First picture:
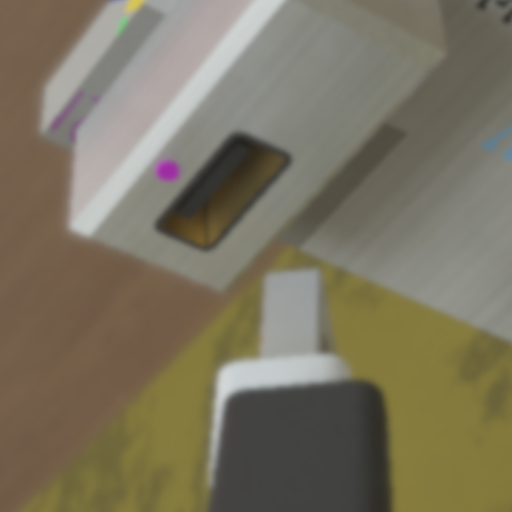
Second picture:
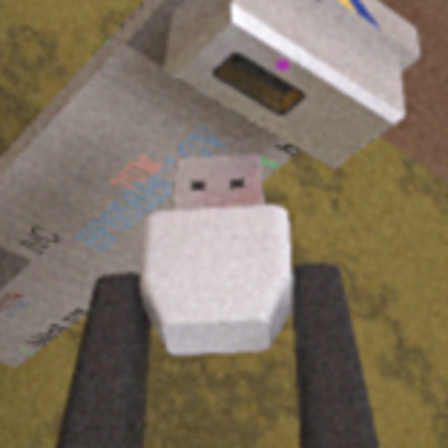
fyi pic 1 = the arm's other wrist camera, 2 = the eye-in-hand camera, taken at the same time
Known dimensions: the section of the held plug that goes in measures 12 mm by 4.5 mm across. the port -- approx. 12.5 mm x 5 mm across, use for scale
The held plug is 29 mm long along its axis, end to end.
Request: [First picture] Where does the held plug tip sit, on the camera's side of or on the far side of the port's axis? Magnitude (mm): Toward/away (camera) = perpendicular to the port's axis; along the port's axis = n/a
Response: 4.9 mm to the far side
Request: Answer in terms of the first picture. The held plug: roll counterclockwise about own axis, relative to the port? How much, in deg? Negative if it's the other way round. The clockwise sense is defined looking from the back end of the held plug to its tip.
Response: 43
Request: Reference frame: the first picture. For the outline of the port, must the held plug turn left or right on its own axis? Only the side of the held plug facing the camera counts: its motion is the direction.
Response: Right
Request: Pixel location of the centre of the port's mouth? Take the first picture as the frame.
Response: [222, 193]
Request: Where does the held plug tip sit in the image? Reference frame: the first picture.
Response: [303, 321]
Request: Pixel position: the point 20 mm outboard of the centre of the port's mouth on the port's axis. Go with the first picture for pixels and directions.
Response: [225, 376]
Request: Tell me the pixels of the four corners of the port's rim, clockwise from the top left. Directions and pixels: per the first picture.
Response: [237, 134], [287, 158], [207, 247], [158, 226]
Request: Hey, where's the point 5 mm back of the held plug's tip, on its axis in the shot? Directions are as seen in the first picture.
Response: [302, 366]
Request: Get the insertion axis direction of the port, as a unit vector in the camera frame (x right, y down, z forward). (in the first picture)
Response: [-0.09, -0.67, 0.73]
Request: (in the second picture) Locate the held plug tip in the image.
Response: [219, 166]
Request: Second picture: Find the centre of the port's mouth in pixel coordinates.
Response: [259, 84]
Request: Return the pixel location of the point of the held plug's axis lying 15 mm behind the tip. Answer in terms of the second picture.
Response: [218, 248]
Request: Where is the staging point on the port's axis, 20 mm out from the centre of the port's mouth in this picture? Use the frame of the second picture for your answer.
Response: [254, 192]
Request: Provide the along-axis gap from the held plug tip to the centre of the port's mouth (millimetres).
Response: 10.6
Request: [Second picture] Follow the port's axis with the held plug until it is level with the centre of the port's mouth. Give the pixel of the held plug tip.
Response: [224, 112]
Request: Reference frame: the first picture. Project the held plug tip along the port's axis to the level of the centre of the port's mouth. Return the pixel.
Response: [297, 230]
